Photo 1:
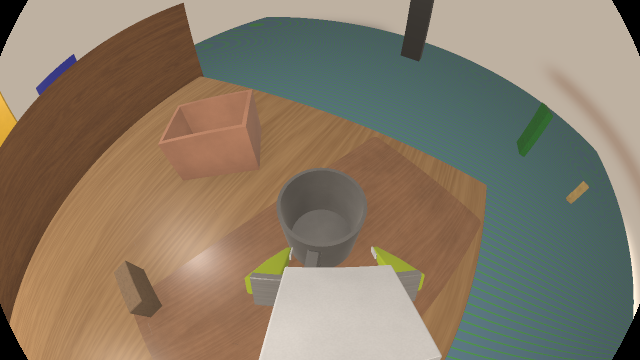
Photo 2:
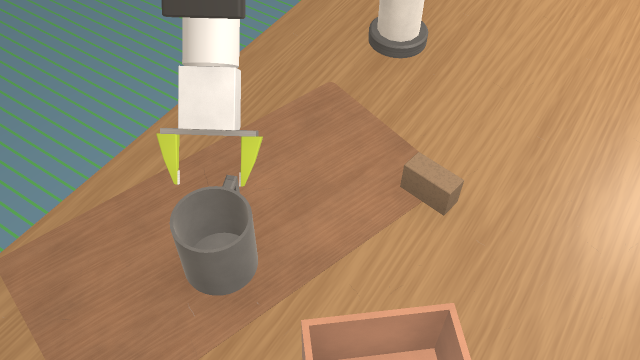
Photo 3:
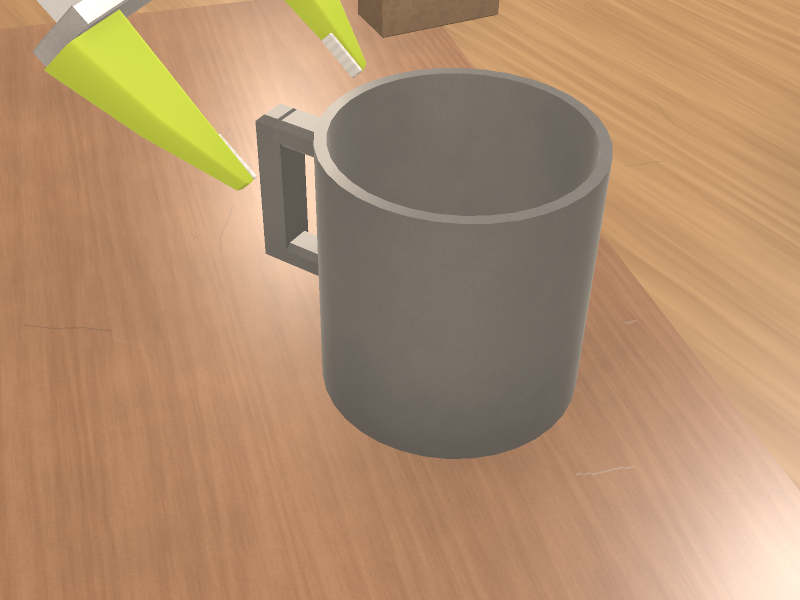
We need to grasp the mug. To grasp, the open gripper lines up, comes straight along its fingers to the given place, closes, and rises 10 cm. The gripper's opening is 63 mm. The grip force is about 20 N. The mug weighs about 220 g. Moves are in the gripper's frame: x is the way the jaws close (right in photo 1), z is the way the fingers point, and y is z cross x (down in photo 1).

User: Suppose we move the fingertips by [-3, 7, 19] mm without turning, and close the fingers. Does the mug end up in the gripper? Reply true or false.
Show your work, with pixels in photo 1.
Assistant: Open fingertips: [292, 246] and [362, 246]
Their height above the table: 65 mm
Way in: clear.
The fingers overlap it by 13 mm from their tips.
Width at the pads: 36 mm
Once gripped, the pads press on it head-on.
Weight: about 220 g
Center of mass: [320, 230]
The pads can hold that.
Answer: true

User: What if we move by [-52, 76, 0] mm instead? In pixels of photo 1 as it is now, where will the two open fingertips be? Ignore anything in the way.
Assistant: [246, 311] and [308, 316]

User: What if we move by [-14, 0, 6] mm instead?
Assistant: [277, 245] and [353, 246]
